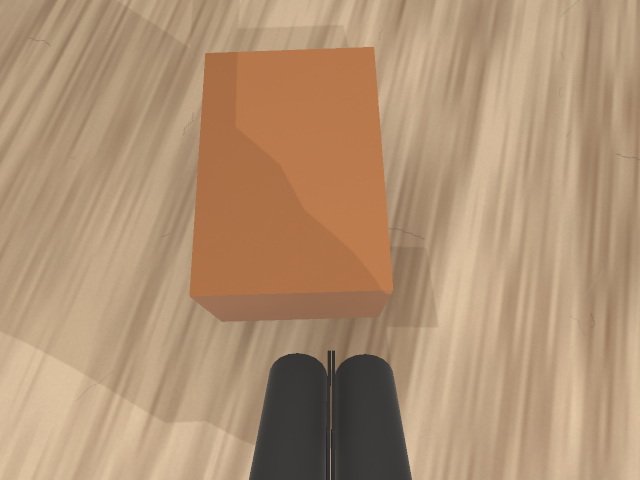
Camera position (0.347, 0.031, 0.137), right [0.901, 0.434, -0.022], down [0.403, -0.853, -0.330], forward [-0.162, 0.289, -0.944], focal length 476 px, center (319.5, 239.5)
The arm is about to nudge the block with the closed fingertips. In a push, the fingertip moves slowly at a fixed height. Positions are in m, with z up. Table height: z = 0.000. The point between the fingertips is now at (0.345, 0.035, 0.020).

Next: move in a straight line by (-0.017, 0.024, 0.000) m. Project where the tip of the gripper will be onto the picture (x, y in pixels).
(310, 273)

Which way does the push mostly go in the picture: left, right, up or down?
up

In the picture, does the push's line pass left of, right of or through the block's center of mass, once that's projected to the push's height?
Through it

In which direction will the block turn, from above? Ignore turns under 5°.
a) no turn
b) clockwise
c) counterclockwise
a
